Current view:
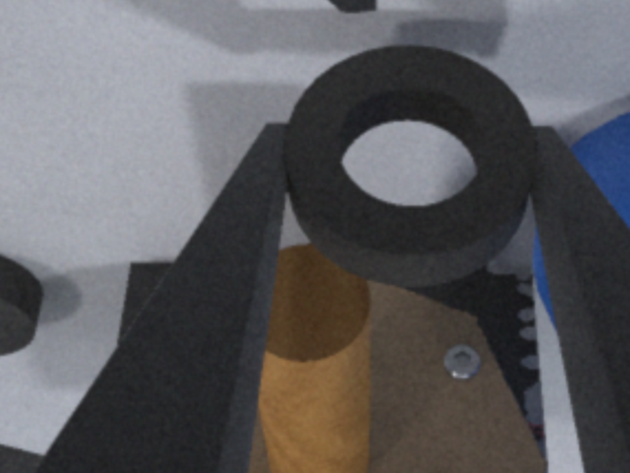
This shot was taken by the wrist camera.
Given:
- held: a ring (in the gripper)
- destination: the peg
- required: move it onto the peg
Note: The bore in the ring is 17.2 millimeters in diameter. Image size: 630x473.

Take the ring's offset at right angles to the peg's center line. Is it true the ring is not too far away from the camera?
No

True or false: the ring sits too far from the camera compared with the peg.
True

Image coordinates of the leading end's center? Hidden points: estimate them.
[408, 177]

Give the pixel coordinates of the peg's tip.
[306, 300]

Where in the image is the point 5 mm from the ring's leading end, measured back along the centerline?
[410, 155]

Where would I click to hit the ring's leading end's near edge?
[413, 288]

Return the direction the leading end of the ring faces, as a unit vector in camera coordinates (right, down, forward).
[-0.03, 0.64, 0.77]

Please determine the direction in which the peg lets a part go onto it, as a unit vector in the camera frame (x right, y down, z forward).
[-0.02, 0.64, 0.77]

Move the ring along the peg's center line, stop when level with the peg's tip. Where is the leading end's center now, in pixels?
[406, 207]
